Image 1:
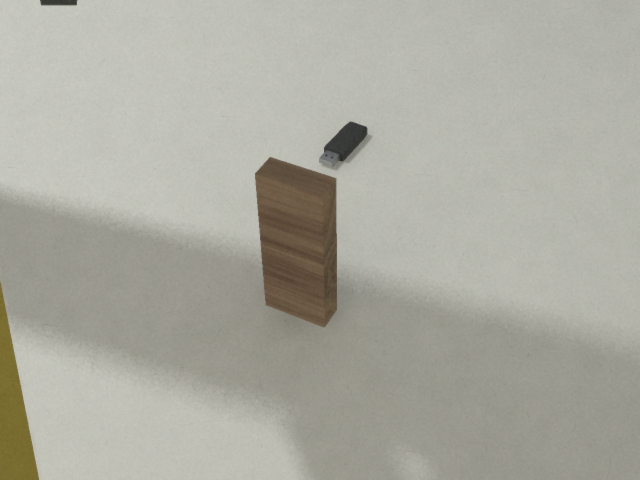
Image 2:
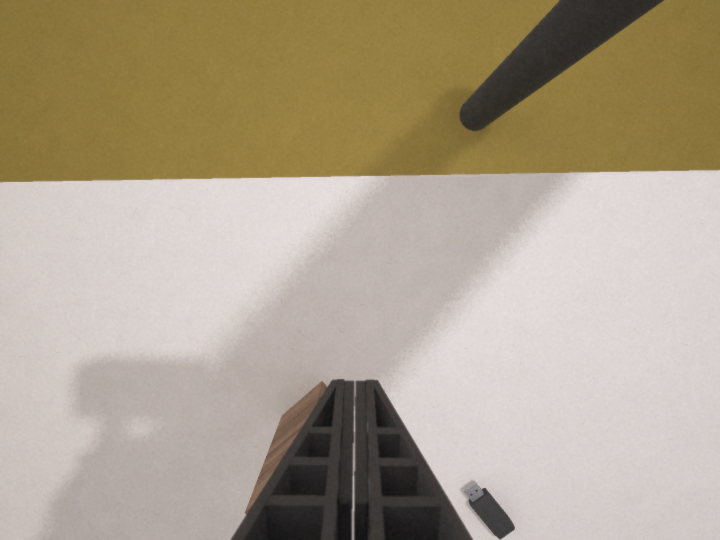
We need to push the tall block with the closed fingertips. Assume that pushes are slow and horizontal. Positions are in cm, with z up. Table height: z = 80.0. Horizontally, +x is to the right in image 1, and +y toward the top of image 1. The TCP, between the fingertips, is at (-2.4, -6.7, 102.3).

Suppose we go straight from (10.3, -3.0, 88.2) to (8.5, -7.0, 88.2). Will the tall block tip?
Yes.

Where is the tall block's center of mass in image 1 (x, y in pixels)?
(298, 246)
